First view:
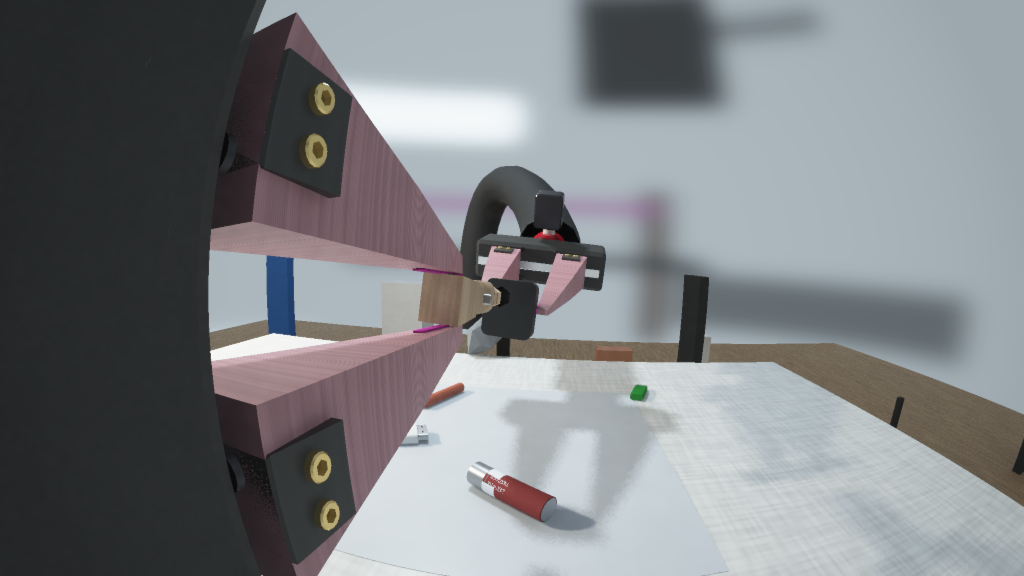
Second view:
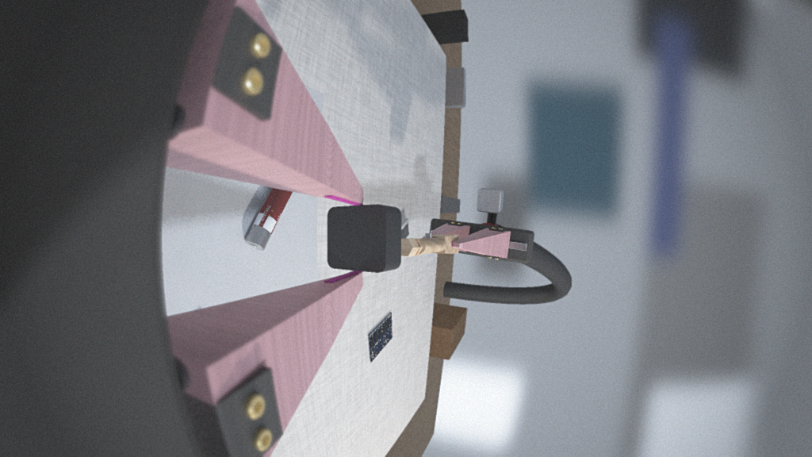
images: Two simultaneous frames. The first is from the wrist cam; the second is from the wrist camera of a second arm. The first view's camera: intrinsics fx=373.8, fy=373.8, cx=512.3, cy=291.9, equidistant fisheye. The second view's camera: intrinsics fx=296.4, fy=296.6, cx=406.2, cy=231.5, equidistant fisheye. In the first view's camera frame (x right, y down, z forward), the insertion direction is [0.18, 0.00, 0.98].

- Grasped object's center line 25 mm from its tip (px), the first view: (480, 297)
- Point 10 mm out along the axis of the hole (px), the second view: (391, 248)
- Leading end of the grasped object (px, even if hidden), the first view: (491, 296)

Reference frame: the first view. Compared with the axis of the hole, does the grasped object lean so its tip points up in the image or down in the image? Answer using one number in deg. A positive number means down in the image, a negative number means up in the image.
0
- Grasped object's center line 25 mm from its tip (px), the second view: (420, 246)
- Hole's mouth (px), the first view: (500, 296)
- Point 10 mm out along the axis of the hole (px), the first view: (497, 296)
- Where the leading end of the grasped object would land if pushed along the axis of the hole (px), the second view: (382, 249)
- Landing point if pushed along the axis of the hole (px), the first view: (500, 296)
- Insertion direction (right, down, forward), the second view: [-0.46, -0.01, -0.89]
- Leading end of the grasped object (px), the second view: (403, 247)
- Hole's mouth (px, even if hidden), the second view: (382, 249)
